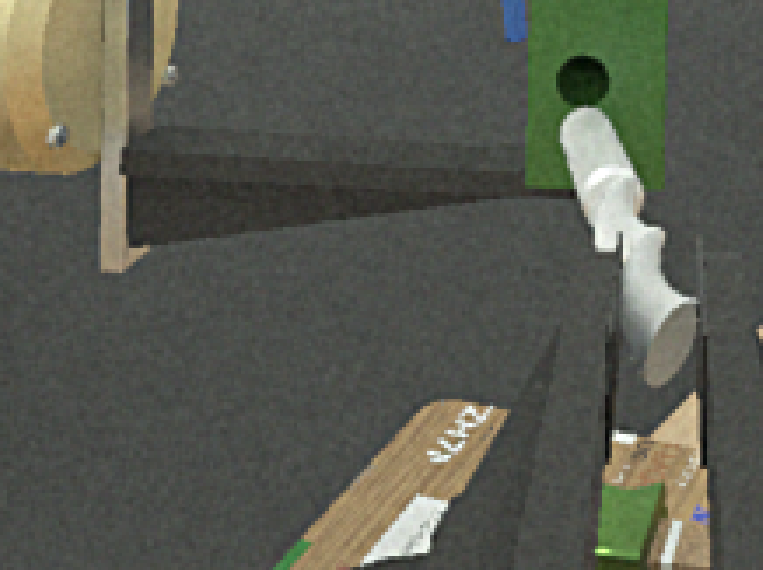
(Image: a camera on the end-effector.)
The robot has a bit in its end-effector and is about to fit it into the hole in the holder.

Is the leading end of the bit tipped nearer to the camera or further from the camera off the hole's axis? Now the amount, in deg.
Further, 7 deg
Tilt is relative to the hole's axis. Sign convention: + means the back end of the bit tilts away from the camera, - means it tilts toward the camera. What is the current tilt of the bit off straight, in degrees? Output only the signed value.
-7
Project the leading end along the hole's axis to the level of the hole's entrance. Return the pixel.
(586, 128)
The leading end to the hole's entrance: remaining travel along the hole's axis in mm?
2.1 mm
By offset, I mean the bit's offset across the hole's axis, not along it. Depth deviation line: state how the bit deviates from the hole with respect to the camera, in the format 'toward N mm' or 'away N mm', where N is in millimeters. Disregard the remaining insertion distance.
away 9.2 mm
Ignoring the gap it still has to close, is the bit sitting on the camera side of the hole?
No
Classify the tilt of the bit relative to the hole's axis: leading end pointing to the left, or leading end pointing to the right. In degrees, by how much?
Left, 9 deg
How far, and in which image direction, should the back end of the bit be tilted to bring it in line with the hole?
9° to the left
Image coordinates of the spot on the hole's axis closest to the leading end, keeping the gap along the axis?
(582, 84)
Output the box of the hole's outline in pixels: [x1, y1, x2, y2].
[556, 54, 609, 108]
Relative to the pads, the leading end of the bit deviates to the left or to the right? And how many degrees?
Left, 10 deg
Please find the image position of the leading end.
(586, 132)
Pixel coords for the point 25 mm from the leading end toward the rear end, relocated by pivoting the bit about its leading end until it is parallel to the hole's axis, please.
(575, 180)
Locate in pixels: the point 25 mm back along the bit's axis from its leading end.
(600, 166)
